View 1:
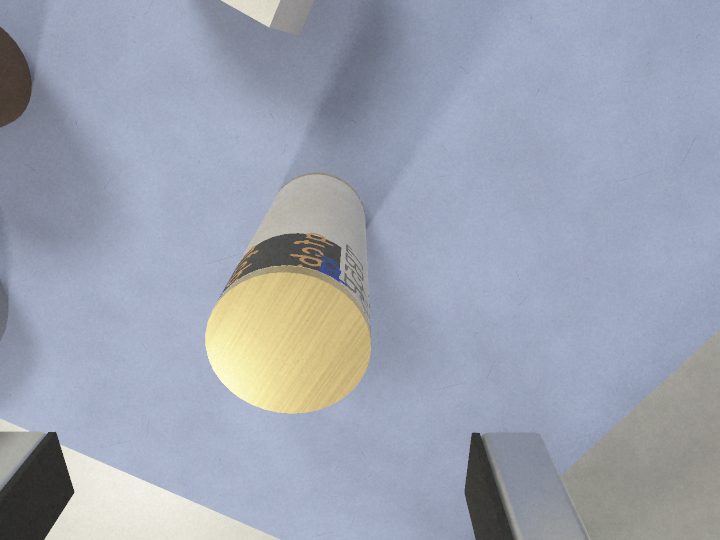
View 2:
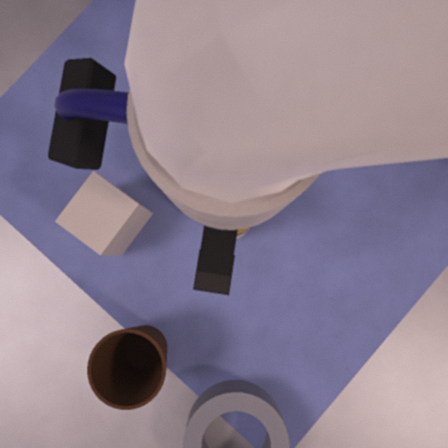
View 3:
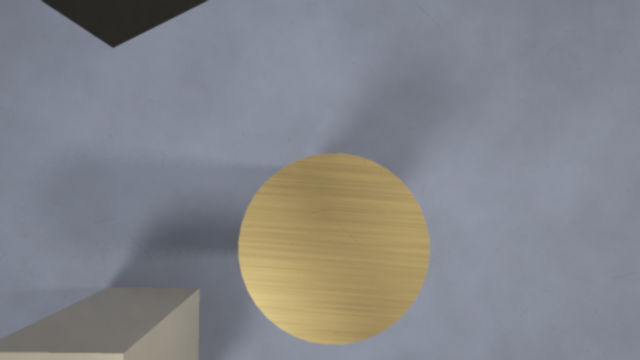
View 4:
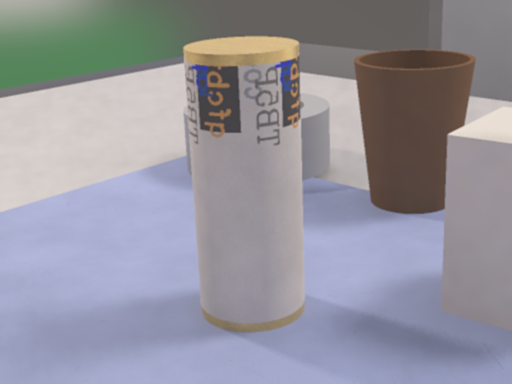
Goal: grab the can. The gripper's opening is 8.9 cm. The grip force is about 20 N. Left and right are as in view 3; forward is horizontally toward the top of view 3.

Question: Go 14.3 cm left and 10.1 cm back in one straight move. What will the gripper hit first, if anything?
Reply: Nothing
